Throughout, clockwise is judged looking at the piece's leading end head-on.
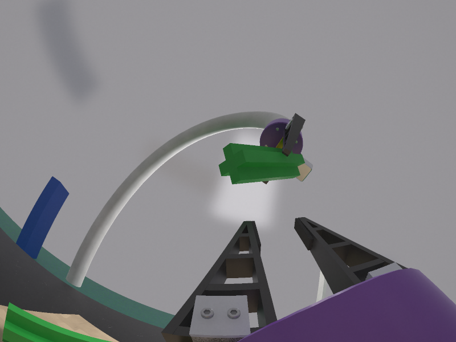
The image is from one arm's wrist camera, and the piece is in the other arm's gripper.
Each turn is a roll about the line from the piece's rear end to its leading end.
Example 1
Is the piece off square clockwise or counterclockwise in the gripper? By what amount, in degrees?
clockwise, 26°
